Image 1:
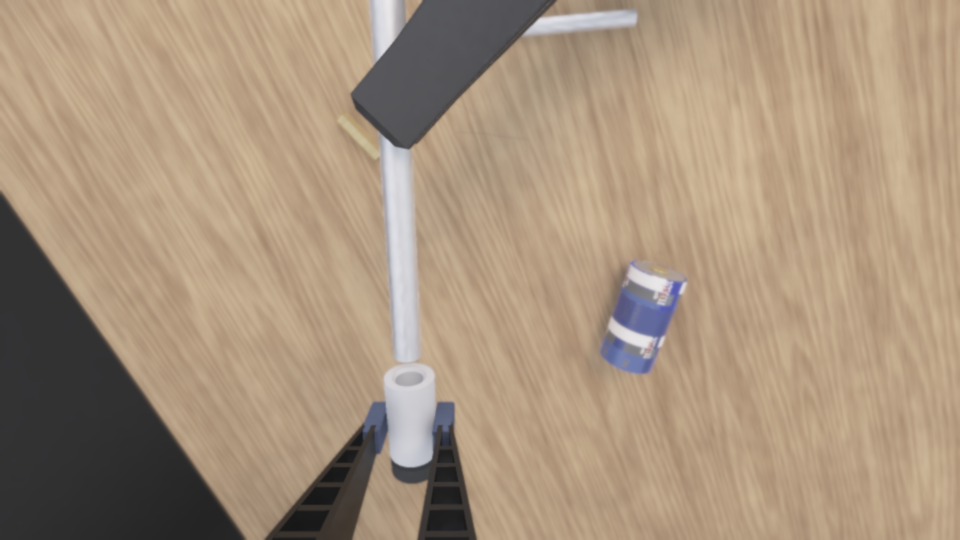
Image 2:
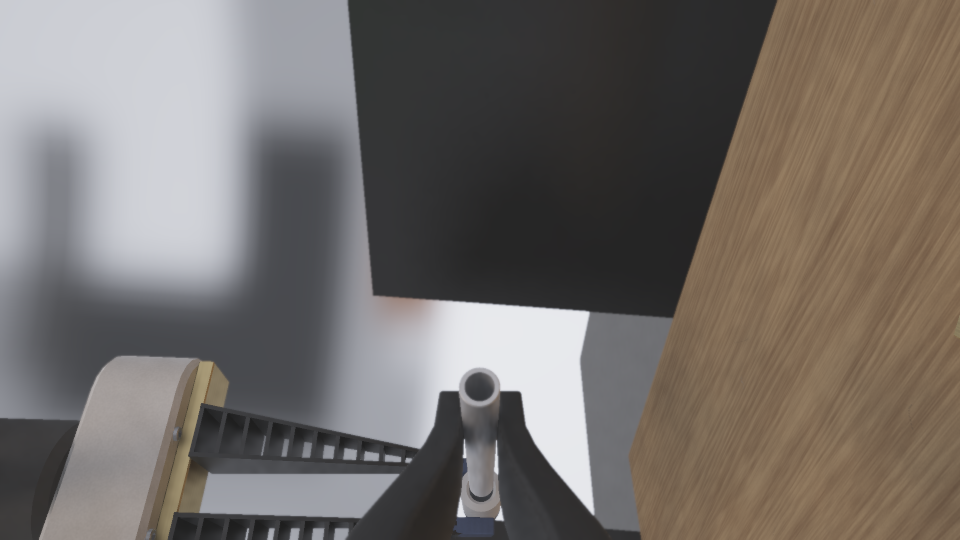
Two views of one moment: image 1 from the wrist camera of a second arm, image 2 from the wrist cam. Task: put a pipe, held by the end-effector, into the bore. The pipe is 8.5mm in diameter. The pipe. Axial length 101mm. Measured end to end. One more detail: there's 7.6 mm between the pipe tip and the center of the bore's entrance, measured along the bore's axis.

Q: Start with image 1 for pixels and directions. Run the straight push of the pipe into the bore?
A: Yes. It's lined up and straight, so guide it straight in.
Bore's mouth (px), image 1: (409,376)
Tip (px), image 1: (407,355)
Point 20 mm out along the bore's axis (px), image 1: (405,318)
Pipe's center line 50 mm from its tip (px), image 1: (398,191)
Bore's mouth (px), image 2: (481,488)
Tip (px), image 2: (481,484)
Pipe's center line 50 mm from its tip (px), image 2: (480,448)
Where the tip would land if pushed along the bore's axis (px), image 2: (481,488)
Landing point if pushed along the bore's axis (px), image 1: (408,376)
